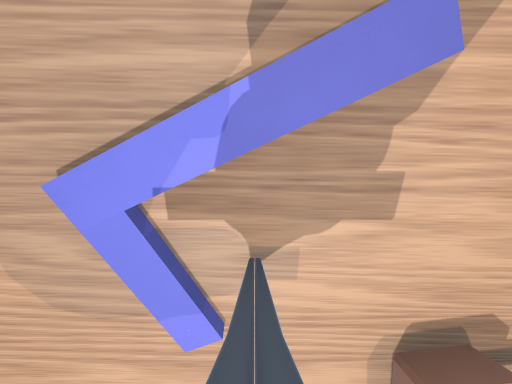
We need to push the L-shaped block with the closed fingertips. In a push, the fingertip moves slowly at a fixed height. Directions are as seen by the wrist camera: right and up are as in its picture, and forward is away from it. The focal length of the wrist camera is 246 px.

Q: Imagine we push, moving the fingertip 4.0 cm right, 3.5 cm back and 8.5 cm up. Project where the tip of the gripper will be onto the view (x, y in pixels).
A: (367, 50)

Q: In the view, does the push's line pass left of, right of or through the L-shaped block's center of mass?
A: Right of it

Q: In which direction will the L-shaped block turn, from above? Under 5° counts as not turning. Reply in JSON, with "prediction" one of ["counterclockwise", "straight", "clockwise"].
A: {"prediction": "counterclockwise"}
